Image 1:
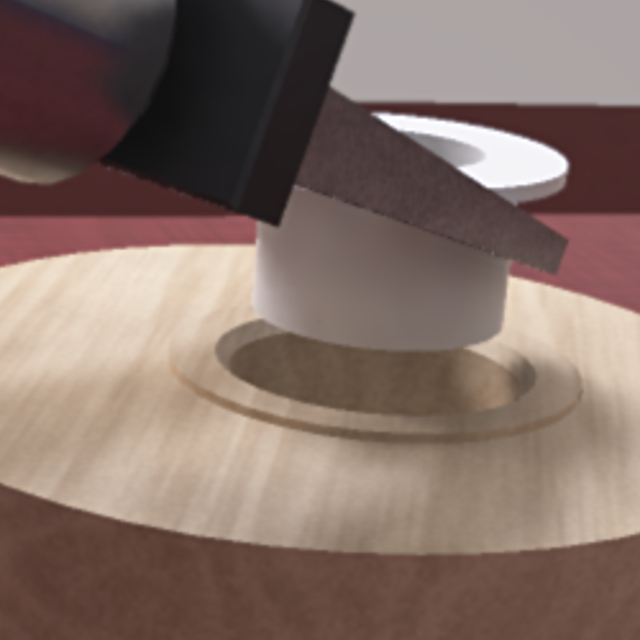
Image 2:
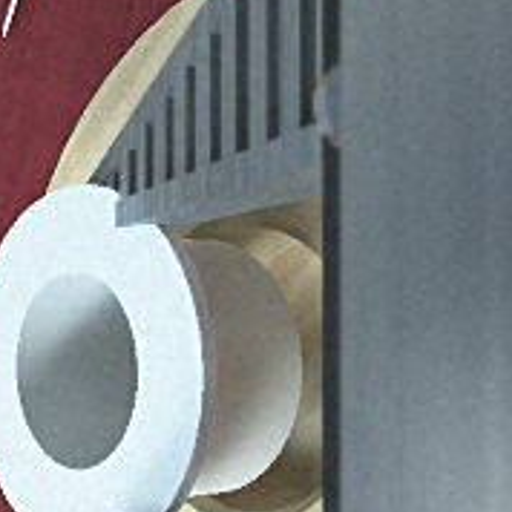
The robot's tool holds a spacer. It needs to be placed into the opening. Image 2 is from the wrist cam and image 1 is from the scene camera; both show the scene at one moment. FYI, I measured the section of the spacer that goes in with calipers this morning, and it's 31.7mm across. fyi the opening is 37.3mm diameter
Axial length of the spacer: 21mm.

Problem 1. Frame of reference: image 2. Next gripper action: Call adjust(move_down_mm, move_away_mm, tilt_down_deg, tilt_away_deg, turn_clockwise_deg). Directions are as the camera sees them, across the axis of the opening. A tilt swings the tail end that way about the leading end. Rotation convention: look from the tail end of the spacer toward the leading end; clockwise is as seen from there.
adjust(0.6, 1.1, 0, 0, 0)
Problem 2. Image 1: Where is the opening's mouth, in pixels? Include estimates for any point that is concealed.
(375, 359)
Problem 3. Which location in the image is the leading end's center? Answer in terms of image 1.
(377, 311)
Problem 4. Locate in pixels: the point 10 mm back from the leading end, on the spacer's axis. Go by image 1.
(384, 234)
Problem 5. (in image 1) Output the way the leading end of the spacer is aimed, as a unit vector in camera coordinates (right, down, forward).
[-0.08, 0.95, 0.31]
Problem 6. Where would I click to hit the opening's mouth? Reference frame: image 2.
(235, 370)
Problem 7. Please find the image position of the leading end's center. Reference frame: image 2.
(204, 366)
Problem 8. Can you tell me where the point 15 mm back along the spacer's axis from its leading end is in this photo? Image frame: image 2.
(112, 368)
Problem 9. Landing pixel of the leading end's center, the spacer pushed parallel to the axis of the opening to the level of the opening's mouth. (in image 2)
(241, 365)
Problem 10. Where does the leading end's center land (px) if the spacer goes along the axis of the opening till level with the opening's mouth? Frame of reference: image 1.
(372, 362)
